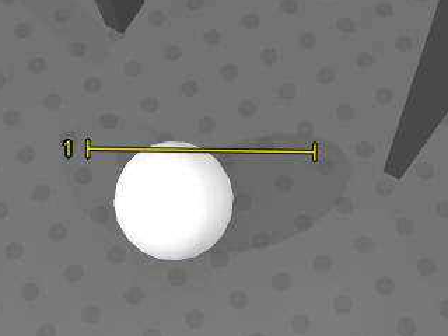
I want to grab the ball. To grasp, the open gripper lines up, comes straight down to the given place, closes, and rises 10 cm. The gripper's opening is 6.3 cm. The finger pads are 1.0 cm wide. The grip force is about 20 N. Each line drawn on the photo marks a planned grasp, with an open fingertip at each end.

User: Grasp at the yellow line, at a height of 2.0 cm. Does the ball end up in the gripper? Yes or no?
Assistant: No
